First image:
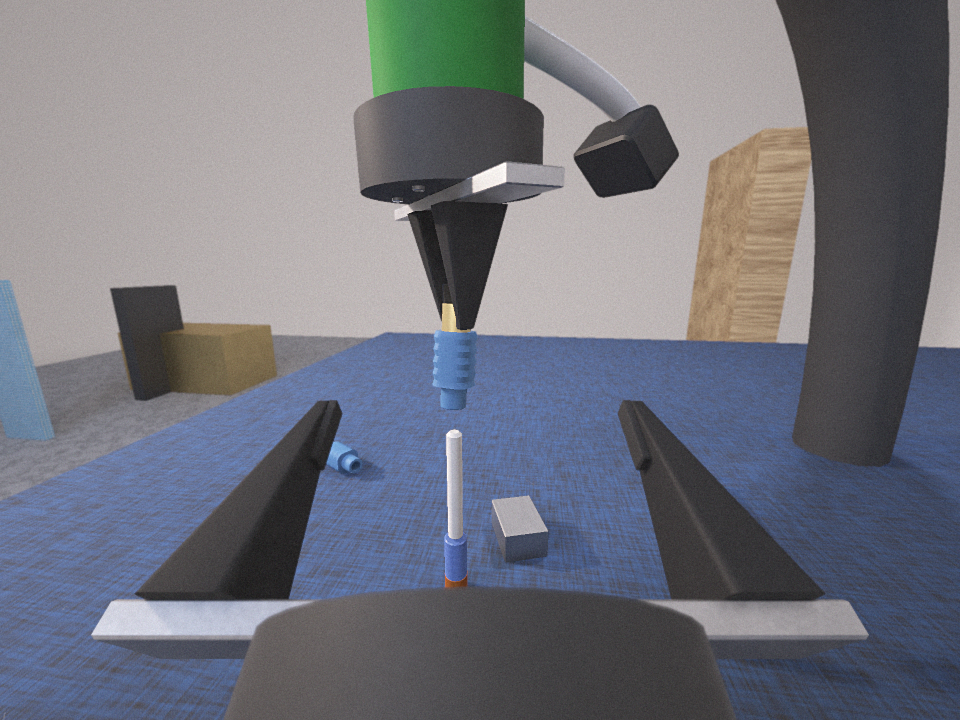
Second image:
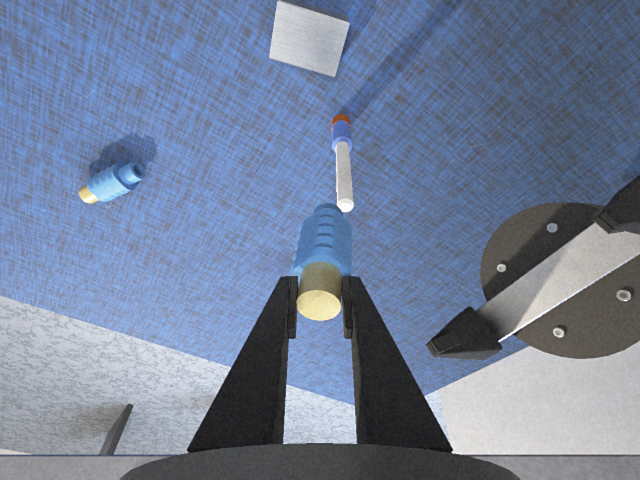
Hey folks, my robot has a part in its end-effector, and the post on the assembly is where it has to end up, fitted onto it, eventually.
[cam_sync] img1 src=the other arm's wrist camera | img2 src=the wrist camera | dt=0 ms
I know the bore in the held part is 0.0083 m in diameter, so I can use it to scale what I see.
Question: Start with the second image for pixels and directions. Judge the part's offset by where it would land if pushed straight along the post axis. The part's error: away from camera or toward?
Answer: Toward the camera.

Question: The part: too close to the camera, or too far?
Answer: Too close

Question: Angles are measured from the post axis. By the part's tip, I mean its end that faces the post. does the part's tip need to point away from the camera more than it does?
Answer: no
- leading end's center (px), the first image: (453, 406)
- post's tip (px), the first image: (454, 431)
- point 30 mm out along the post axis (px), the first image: (453, 372)
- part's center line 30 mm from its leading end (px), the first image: (455, 347)
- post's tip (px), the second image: (345, 207)
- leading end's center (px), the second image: (328, 215)
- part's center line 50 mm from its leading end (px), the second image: (318, 302)
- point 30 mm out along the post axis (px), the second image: (347, 252)
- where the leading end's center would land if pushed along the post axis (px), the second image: (328, 201)
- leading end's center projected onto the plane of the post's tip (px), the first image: (453, 424)

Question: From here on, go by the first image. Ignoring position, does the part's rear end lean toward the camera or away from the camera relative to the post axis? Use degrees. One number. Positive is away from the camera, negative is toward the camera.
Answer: 5
